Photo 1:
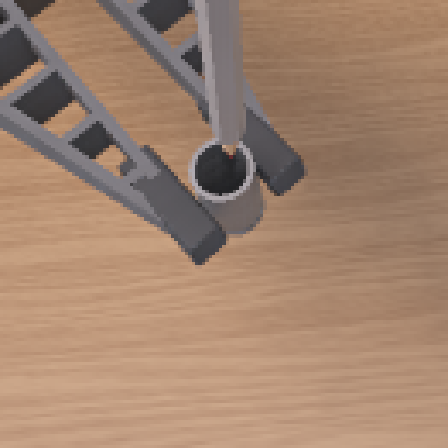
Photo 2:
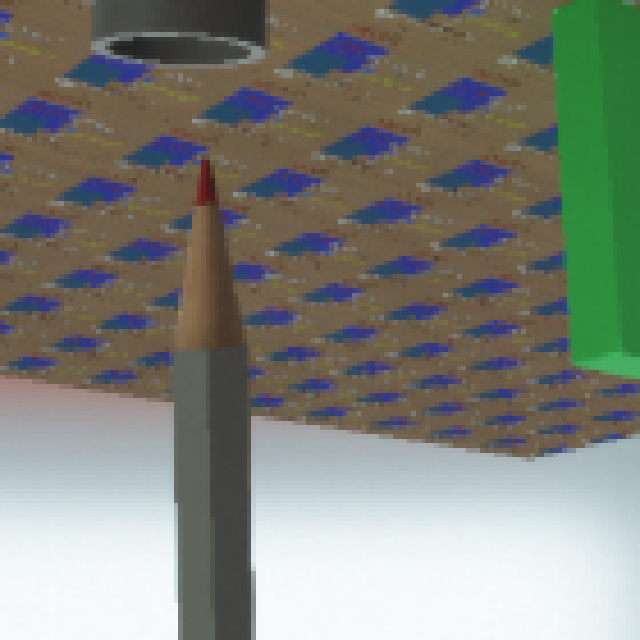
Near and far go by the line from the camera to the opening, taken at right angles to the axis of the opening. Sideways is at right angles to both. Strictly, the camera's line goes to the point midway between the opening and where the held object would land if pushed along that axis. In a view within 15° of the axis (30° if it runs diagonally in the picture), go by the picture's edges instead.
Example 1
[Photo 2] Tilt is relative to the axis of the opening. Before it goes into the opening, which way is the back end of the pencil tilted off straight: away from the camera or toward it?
The back end is tilted 2.9° away from the camera.
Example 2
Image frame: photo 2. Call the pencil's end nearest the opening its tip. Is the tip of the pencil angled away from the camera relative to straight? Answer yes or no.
no
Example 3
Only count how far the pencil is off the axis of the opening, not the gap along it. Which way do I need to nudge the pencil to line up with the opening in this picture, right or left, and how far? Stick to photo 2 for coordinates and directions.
Left, 2.8 mm
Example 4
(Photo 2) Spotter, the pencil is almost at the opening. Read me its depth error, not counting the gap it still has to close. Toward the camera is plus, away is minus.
-2.2 mm
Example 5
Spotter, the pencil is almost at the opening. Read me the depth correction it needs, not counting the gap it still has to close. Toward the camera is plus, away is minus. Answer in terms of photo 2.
+2.2 mm
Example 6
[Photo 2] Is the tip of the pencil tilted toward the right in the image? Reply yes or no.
no
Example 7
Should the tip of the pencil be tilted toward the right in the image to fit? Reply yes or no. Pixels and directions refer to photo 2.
yes
